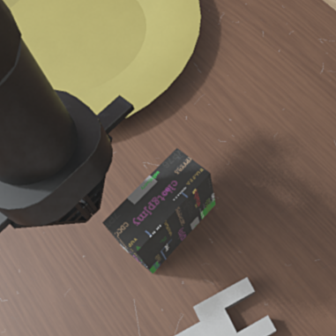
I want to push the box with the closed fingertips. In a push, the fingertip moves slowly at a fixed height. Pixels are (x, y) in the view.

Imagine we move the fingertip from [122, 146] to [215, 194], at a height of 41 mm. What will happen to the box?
It slides, and turns clockwise by about 50° (seen from above).
